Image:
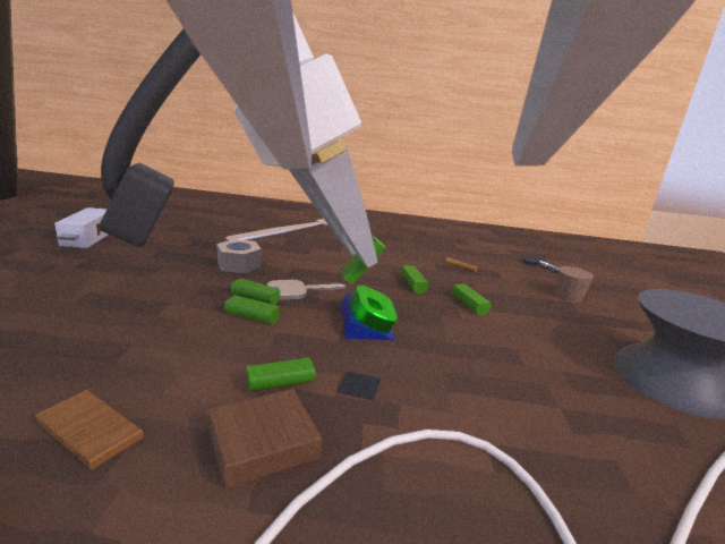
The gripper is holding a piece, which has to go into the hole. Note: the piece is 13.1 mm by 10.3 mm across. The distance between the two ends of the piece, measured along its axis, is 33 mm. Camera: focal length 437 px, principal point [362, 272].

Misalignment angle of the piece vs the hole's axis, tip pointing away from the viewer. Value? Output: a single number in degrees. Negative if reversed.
-8

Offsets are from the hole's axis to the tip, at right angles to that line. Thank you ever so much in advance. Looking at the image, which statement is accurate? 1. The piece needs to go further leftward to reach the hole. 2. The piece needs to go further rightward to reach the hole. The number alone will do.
2

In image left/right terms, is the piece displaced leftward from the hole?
Yes

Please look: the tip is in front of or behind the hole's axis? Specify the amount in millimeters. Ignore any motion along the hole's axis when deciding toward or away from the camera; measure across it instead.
behind, 10 mm

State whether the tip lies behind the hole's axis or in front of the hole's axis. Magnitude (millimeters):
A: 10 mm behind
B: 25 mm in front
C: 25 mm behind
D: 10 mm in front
A

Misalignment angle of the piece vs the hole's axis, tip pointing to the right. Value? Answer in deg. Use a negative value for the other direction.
-13

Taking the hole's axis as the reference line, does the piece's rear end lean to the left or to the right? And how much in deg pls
right, 13 deg

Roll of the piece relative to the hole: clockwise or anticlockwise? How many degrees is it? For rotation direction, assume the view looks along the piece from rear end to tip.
Can't tell exactly from this view: somewhere between 14 deg clockwise and 14 deg anticlockwise. A closer look or another angle would help.
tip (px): [345, 277]
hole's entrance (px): [373, 303]
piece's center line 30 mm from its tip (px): [375, 244]
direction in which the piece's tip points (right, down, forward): [-0.66, 0.73, 0.17]
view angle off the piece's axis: 78 deg
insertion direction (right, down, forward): [-0.46, 0.83, 0.31]
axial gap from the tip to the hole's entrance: 3 mm
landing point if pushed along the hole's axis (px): [344, 280]
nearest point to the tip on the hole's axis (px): [375, 300]
